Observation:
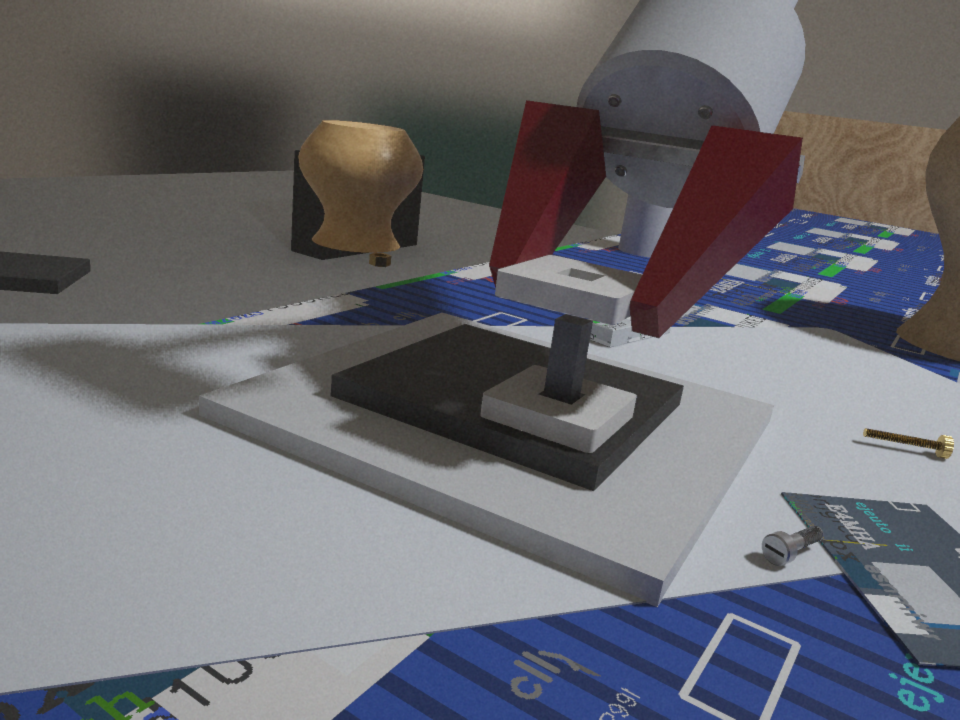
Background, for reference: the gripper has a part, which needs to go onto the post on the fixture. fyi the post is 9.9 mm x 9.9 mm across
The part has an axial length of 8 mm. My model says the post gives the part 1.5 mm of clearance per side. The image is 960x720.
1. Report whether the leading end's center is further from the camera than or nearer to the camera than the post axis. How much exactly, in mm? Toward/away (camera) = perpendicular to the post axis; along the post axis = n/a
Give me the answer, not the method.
0.9 mm nearer
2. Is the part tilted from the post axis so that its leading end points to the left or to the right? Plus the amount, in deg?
0°
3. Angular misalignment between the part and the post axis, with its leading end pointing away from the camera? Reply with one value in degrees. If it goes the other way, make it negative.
0
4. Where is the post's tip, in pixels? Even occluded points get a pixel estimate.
(574, 319)
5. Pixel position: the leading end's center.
(577, 299)
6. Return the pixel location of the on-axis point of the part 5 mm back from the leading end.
(579, 284)
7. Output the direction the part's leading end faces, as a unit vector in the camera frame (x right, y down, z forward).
[-0.11, 0.94, 0.33]
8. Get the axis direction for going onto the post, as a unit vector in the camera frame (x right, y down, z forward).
[-0.12, 0.94, 0.33]
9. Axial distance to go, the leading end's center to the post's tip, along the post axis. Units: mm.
7.4 mm
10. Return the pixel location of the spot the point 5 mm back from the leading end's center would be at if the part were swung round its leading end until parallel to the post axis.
(579, 284)
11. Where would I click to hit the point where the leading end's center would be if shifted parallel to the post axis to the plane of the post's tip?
(573, 320)
